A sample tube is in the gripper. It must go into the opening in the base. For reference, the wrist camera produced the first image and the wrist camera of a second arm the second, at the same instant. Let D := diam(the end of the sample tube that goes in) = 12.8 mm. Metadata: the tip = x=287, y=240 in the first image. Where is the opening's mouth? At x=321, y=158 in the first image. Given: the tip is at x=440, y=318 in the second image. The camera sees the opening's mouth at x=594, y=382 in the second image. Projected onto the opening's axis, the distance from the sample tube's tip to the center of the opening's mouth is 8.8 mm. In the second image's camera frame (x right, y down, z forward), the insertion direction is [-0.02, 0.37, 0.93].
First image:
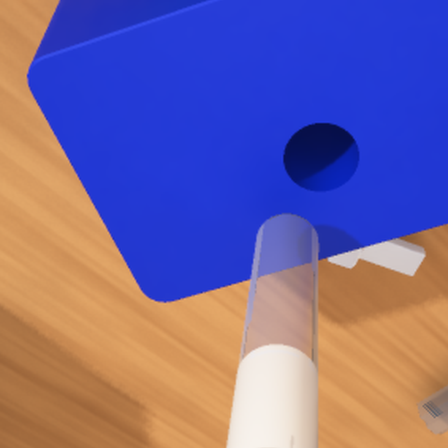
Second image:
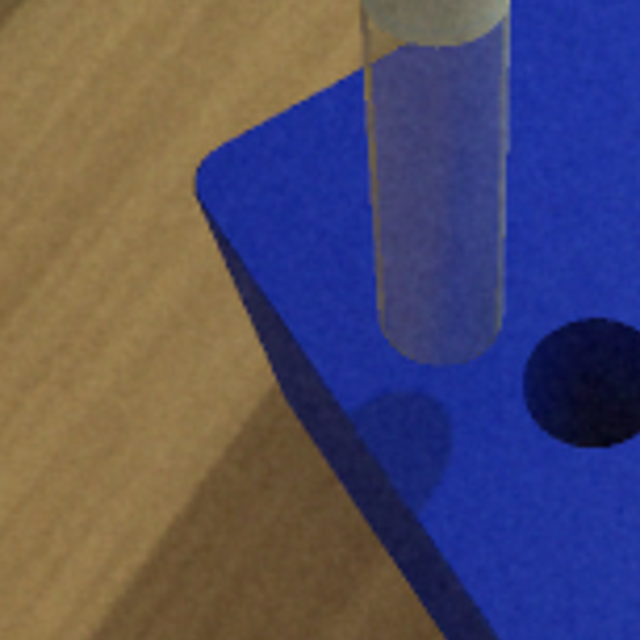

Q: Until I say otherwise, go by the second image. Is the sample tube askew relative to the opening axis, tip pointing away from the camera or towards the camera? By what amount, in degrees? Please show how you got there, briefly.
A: If it were straight, the sample tube would be seen about 29° from end-on
It's seen about 33° from end-on
Its back end leans 33 - 29 = 4° away from the camera, so its tip points towards the camera
=> 4 degrees towards

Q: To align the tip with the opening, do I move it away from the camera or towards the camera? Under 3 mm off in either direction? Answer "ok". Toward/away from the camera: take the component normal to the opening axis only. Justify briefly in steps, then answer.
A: The second image: tip at x=440, y=318, opening at x=594, y=382
The first image: tip at x=287, y=240, opening at x=321, y=158
Let g be the gap along the axis, d the offset away from the second image's camera, and s the offset to the right in the second image
s ≈ -14.3 mm
In the second image it looks 8.9 mm out along the axis: 0.45 g + 0.89 d + 0.06 s = 8.9
In the first image it looks 15.5 mm out along the axis: 0.48 g - 0.16 d - 0.86 s = 15.5
Solving: g = 8.8 mm, d = 6.5 mm
=> towards

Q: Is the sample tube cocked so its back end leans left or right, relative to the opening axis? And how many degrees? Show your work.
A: Tip at x=440, y=318
30 mm back along its center line: x=437, y=138
If it were straight, that would be at x=397, y=164
The difference has a component of 44.4 px right
At about 10.96 px/mm, that's 44.4 / 10.96 = 4.1 mm
Its back end leans asin(4.1 / 30) = 8° that way, so its tip points left
=> 8 degrees right
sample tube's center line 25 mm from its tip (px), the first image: x=283, y=299
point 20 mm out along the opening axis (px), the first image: x=327, y=210
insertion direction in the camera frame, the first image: [-0.06, -0.67, 0.74]
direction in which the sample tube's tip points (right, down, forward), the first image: [0.00, -0.57, 0.82]
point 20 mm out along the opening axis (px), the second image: x=580, y=292
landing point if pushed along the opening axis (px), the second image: x=451, y=357
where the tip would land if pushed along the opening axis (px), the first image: x=286, y=217

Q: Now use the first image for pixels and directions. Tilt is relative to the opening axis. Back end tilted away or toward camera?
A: toward

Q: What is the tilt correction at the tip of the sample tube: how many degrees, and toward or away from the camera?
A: 8° toward the camera
